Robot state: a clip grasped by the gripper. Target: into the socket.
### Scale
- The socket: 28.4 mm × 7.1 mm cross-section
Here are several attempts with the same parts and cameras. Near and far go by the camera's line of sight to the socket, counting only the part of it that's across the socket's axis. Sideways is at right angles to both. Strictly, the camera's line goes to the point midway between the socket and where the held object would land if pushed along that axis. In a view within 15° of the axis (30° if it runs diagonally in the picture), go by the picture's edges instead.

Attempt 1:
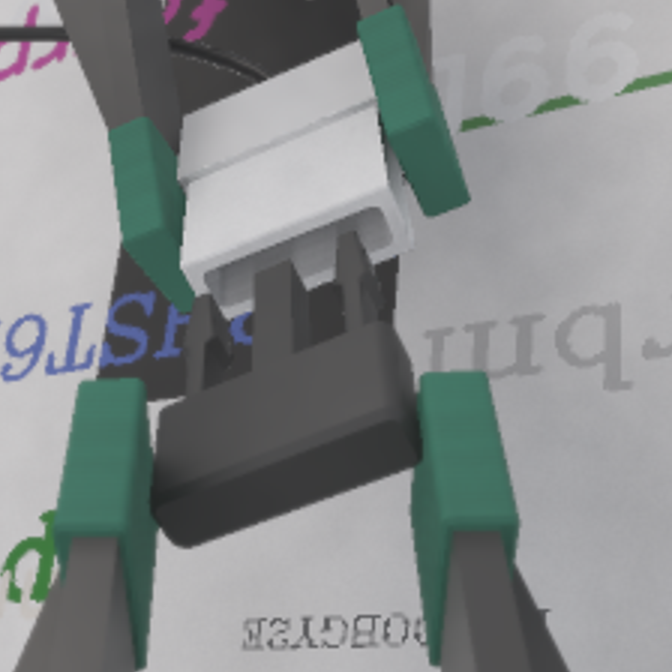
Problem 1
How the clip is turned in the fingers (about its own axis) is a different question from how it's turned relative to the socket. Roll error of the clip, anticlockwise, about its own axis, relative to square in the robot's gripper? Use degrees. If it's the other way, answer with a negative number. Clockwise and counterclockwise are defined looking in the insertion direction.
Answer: 24
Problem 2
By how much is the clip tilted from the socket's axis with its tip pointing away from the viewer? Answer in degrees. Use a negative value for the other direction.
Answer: 2
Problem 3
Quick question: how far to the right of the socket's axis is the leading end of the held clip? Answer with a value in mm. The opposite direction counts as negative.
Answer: -2
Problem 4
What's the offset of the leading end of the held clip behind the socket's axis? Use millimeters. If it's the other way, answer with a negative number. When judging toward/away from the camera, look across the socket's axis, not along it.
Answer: -5
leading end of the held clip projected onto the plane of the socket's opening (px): (280, 231)
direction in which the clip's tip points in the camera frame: [0.03, -0.61, 0.79]

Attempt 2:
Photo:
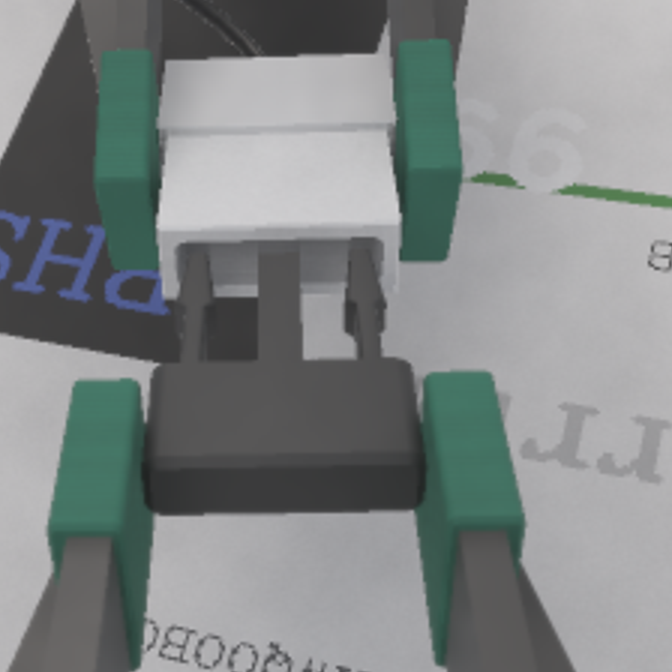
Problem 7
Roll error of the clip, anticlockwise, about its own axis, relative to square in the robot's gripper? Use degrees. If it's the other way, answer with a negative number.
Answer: 0
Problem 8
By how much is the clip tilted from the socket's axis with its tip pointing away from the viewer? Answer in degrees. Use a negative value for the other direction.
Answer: 0
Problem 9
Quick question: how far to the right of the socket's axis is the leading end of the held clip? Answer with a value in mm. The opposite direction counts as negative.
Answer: 0
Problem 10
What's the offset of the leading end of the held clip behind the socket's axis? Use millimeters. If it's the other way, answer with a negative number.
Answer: 0
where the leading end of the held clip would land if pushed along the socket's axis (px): (279, 262)
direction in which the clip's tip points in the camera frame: [0.02, -0.65, 0.76]

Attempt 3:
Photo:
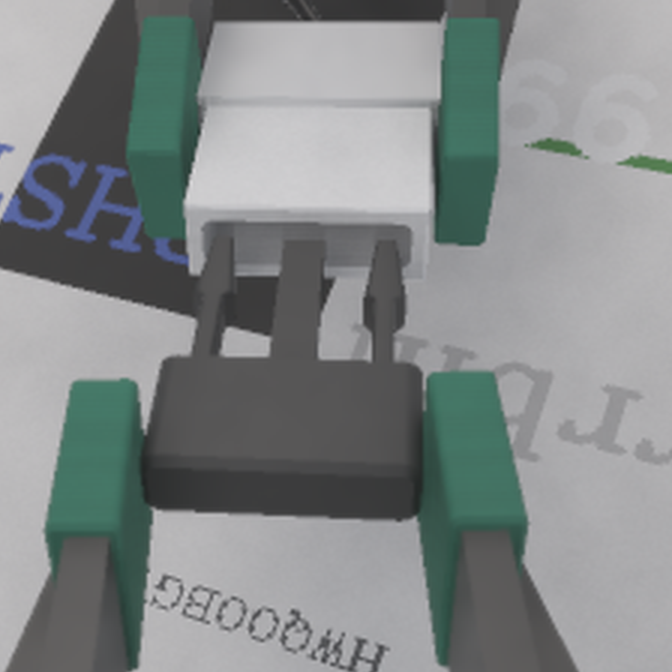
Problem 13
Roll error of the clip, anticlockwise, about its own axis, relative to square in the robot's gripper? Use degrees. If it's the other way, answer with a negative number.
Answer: 0
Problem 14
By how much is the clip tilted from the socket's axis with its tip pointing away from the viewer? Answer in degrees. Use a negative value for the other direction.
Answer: 0
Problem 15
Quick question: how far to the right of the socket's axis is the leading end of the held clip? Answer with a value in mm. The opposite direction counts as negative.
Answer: 0
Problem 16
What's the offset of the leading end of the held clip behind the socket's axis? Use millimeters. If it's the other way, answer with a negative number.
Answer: 0
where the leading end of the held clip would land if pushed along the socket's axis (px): (305, 244)
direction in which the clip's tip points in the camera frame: [0.11, -0.70, 0.71]

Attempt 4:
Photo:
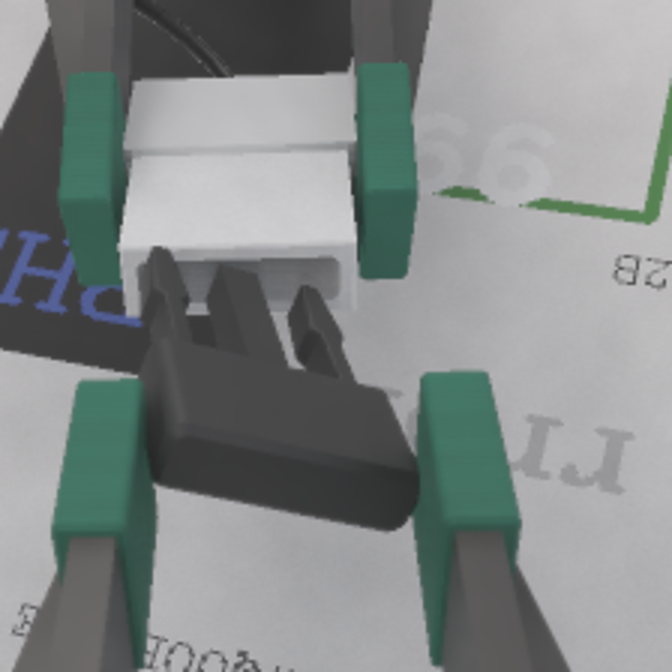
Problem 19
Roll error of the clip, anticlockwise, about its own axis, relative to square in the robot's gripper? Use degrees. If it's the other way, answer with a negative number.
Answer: -23
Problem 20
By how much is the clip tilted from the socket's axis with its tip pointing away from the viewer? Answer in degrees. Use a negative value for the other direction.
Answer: 4
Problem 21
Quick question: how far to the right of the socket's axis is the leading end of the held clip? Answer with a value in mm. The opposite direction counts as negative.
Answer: -1
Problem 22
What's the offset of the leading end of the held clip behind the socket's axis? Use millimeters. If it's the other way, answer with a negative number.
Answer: -2
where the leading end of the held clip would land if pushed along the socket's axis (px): (230, 268)
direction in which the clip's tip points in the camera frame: [-0.15, -0.60, 0.79]

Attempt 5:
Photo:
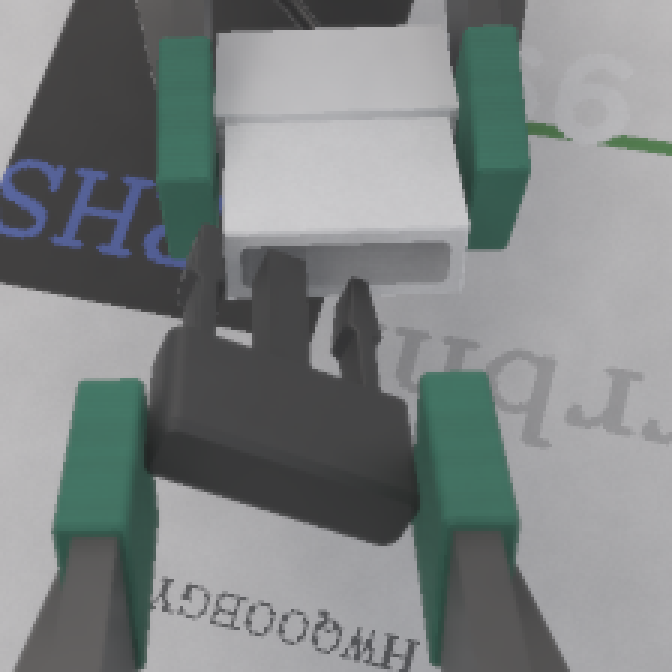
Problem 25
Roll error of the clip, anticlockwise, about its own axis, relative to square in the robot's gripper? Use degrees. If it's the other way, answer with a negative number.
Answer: -24
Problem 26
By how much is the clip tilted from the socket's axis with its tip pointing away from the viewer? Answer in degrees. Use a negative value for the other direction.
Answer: 6
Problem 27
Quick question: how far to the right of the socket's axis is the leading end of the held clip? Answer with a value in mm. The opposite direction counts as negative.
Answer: -9
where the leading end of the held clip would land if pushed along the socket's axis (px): (278, 265)
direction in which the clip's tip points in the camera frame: [0.02, -0.65, 0.76]

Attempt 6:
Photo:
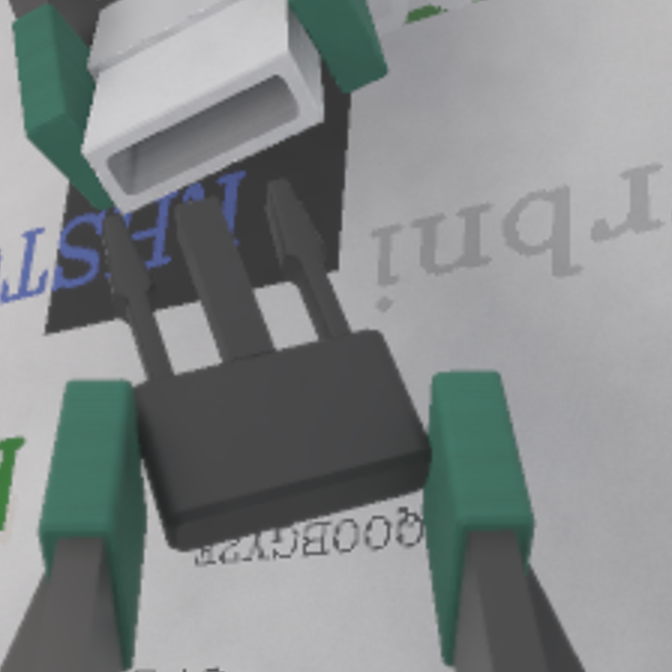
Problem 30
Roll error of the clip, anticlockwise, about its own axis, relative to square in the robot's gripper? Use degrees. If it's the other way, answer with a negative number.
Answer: -3
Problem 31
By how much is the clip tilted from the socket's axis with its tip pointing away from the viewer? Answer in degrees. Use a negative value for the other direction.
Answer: -17
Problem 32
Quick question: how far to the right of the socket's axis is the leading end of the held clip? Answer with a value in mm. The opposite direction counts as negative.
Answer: 0
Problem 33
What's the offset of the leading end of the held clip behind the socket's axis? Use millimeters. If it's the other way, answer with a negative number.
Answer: 0
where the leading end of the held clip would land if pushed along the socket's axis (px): (201, 137)
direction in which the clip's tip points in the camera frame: [-0.28, -0.82, 0.49]

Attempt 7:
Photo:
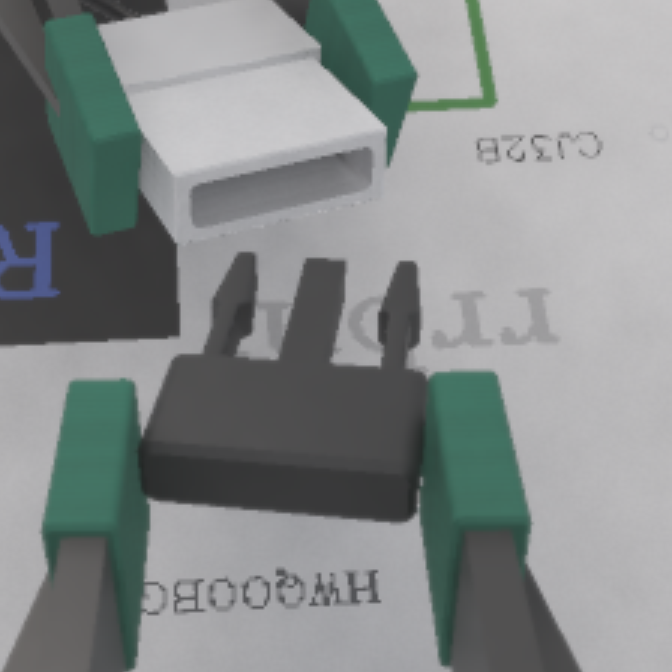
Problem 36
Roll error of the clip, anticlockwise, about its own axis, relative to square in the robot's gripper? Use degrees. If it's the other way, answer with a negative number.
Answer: 0
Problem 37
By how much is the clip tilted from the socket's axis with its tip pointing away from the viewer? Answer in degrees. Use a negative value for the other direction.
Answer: 20
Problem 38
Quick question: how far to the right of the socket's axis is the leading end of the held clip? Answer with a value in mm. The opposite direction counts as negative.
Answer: -3
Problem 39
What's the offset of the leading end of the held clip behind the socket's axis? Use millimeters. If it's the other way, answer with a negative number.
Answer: 2
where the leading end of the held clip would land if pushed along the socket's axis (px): (275, 212)
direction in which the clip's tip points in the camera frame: [0.18, -0.63, 0.76]

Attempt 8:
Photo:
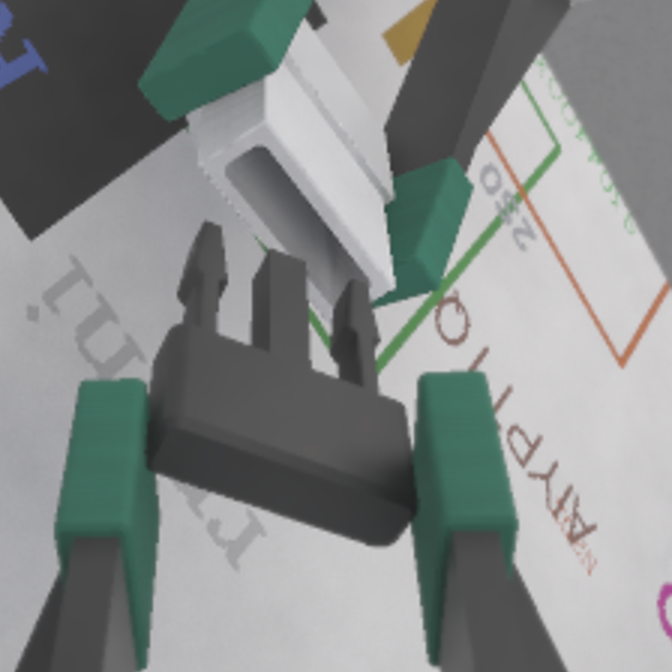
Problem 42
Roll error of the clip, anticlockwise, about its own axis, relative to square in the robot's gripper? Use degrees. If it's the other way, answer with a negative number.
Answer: -26
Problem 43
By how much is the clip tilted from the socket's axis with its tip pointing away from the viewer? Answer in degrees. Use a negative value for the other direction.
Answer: 0
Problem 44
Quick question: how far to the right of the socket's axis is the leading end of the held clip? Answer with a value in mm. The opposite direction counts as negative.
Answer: -3
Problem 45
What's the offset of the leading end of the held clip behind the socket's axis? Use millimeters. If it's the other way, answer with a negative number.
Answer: 0
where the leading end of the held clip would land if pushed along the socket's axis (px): (278, 232)
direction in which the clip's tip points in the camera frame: [0.02, -0.65, 0.76]
